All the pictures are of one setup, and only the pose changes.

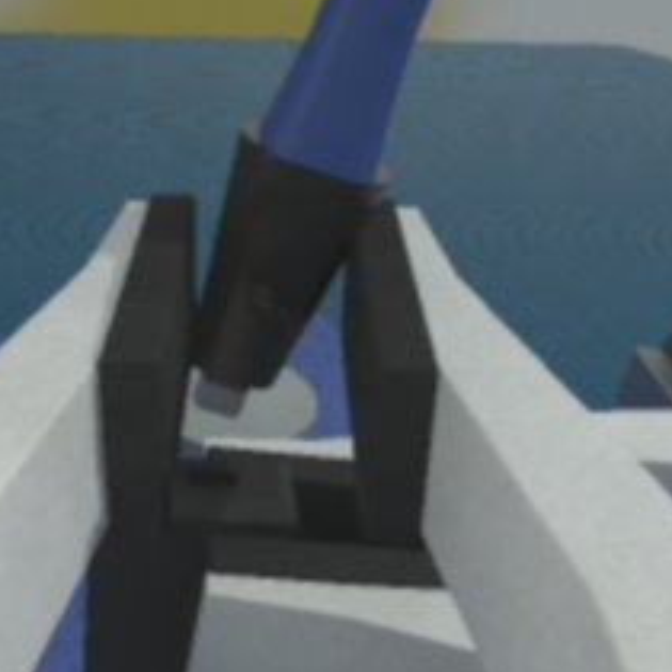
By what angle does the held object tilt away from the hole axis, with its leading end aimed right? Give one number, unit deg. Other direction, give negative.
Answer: -12.9

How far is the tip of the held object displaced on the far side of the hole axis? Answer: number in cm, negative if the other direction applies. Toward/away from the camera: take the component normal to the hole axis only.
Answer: +0.39

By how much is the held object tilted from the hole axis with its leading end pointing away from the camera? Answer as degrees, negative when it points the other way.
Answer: -1.3

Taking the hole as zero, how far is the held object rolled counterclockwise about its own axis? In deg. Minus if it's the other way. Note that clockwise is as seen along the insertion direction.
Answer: -5.0

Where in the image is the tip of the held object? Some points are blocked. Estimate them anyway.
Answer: (216, 407)

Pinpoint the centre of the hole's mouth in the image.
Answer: (212, 478)

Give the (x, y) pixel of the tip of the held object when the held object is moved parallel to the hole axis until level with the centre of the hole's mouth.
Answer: (210, 458)

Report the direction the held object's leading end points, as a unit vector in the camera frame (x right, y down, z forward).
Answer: [-0.32, 0.87, 0.37]

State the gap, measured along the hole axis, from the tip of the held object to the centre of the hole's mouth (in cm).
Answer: 0.83

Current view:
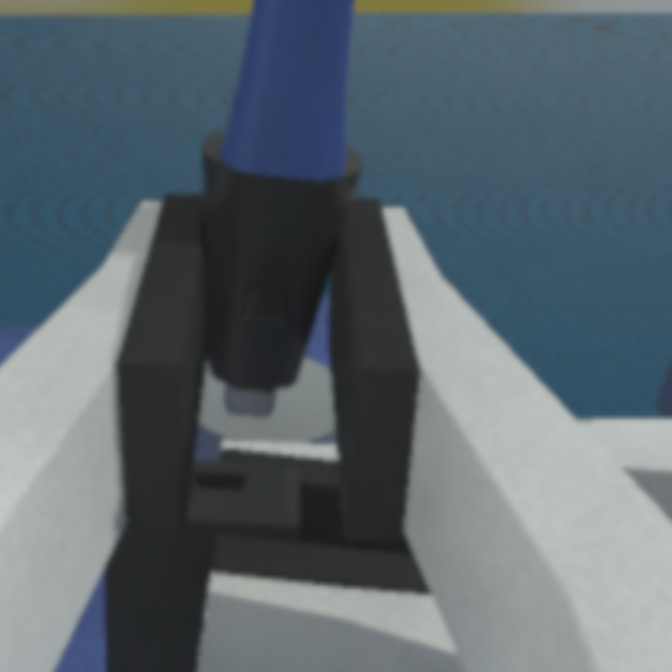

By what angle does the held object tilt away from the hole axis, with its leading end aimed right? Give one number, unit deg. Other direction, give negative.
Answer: -2.8

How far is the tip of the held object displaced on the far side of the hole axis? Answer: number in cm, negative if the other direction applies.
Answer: +0.05

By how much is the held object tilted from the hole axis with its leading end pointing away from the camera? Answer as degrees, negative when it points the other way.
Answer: +1.5

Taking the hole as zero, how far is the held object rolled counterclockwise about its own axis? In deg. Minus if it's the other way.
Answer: 0.0

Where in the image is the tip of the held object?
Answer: (248, 410)

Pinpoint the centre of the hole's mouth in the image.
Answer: (220, 481)

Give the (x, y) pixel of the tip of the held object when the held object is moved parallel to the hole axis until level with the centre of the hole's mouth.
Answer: (243, 480)

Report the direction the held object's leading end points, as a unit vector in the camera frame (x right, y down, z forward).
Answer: [-0.11, 0.88, 0.46]

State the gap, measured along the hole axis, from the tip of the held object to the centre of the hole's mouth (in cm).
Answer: 1.22

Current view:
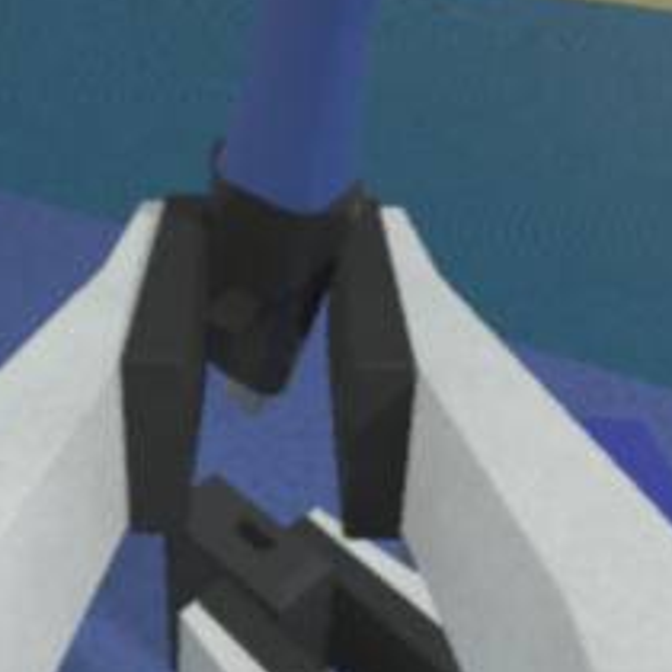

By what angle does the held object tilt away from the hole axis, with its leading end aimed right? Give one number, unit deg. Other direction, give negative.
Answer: -7.3

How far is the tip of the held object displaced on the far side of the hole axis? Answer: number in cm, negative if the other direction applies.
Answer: -0.10

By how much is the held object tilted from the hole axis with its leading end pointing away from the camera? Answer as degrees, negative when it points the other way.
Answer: +7.1

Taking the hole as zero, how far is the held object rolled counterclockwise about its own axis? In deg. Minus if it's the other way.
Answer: +13.0

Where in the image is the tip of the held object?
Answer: (244, 401)

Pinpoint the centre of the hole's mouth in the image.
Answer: (253, 535)

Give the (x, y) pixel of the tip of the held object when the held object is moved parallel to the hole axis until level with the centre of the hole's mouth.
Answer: (243, 541)

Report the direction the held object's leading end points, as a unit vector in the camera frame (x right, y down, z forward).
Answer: [-0.13, 0.81, 0.57]

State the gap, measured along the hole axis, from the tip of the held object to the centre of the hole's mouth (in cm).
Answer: 2.69

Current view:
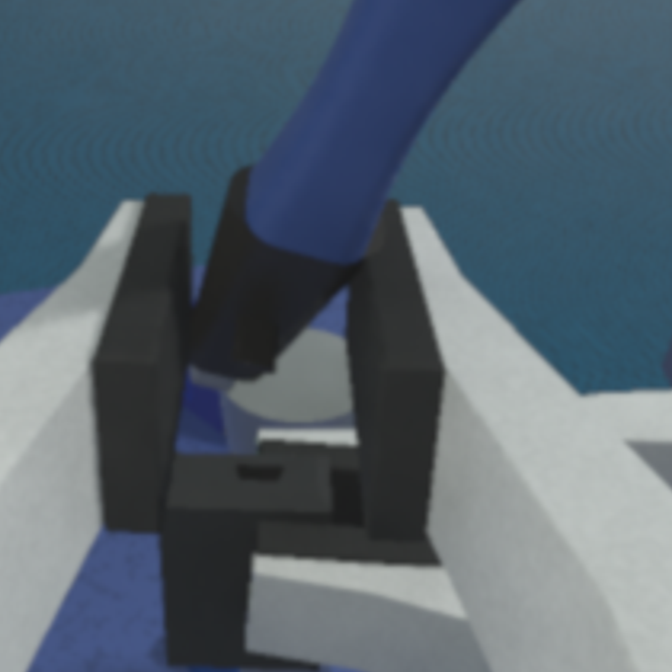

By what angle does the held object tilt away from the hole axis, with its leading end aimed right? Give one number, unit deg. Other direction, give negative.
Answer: -17.4

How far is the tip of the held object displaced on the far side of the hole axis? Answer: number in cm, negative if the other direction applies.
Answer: -0.36

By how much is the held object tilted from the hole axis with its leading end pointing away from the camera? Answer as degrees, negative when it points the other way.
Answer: +18.2

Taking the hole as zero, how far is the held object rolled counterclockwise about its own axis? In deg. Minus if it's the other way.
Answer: 0.0

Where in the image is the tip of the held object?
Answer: (211, 380)

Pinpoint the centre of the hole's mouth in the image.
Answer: (259, 472)

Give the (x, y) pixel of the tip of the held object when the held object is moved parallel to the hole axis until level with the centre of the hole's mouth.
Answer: (213, 490)

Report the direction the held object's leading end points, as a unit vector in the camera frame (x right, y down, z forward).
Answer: [-0.31, 0.63, 0.71]

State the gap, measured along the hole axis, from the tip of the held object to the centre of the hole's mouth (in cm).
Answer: 2.19

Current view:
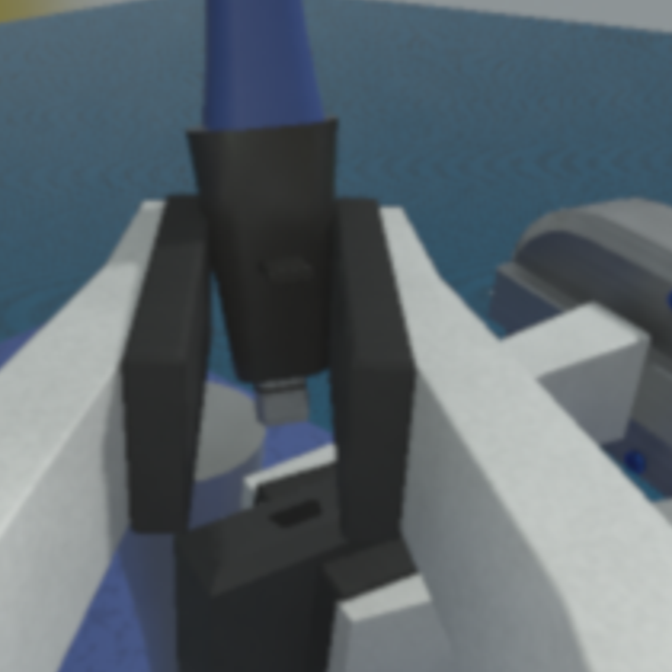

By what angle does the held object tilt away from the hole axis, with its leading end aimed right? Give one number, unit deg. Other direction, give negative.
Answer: +6.1

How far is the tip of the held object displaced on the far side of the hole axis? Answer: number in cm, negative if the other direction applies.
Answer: +0.04

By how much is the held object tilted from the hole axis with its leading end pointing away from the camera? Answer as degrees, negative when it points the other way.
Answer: -14.7

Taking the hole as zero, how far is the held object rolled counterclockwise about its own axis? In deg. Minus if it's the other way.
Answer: -17.0

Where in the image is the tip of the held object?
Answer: (284, 420)

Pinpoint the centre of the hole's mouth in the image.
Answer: (297, 514)

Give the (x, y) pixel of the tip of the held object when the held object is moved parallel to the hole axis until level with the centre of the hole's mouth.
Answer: (281, 511)

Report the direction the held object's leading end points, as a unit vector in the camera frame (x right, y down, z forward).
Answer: [0.08, 0.98, 0.17]

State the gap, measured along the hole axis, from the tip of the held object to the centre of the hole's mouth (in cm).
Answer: 1.49

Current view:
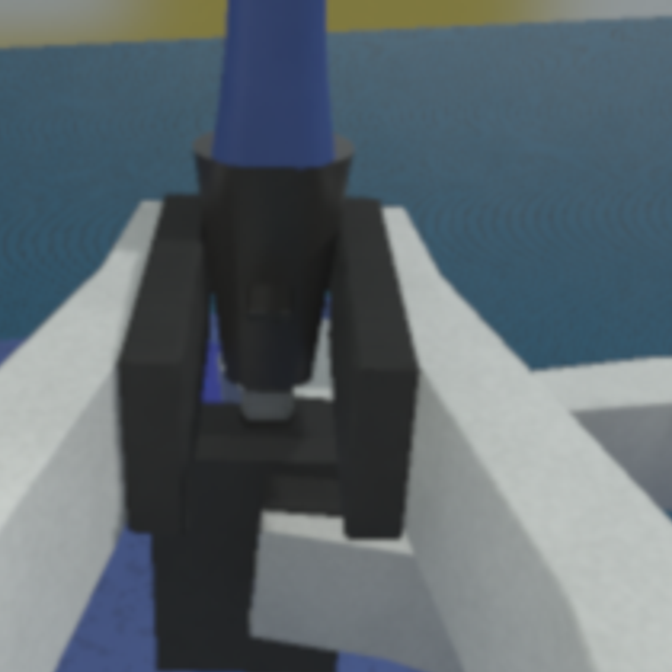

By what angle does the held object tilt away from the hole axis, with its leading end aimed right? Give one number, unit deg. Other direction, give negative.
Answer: 0.0

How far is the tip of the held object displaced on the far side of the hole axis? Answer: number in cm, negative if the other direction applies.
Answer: 0.00

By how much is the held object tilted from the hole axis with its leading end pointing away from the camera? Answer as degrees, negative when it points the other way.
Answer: 0.0

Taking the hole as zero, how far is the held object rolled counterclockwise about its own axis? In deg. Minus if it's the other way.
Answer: 0.0

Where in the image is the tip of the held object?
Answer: (267, 413)

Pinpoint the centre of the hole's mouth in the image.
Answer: (267, 421)

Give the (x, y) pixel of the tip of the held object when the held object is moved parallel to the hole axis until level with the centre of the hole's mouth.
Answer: (267, 421)

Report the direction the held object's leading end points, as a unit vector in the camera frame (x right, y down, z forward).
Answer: [-0.01, 0.91, 0.42]

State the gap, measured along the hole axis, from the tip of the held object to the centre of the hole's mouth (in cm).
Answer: 0.12

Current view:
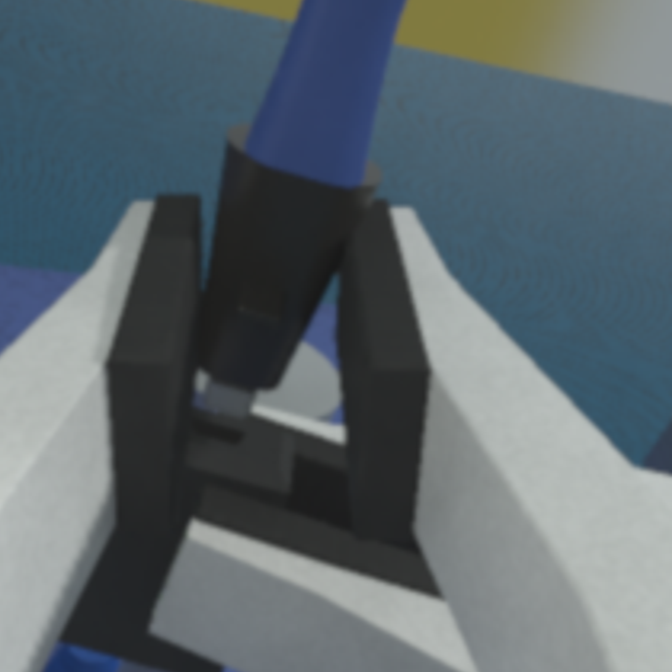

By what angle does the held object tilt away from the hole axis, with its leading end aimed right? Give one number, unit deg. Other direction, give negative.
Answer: 0.0

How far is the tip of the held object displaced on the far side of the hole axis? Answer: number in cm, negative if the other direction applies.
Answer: 0.00

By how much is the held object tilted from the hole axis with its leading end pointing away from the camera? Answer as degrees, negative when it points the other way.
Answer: -0.1

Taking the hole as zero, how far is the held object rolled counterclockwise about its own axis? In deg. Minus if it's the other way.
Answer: 0.0

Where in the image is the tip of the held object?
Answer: (225, 407)

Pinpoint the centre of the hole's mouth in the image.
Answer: (217, 431)

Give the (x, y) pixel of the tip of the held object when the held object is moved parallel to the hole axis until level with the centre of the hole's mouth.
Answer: (218, 432)

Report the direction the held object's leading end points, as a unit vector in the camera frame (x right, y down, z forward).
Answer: [-0.25, 0.87, 0.43]

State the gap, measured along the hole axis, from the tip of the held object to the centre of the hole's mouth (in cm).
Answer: 0.42

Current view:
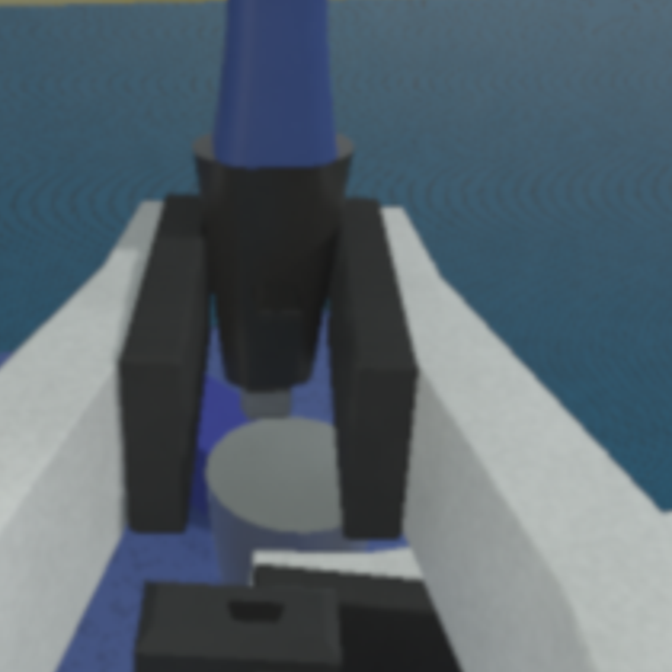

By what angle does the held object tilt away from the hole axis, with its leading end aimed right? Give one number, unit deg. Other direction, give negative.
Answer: +1.6

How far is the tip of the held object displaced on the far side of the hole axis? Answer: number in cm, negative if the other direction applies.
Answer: +1.28

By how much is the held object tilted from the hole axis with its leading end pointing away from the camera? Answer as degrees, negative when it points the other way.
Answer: -2.4

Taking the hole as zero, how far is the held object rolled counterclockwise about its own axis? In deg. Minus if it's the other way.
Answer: +6.8

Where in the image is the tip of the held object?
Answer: (267, 413)

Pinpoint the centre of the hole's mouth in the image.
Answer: (255, 611)

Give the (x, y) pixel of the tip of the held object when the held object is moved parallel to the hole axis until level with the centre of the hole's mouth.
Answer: (260, 537)

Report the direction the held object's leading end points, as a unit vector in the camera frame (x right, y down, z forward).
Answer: [-0.01, 0.91, 0.42]

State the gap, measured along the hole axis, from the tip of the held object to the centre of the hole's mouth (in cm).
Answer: 2.25
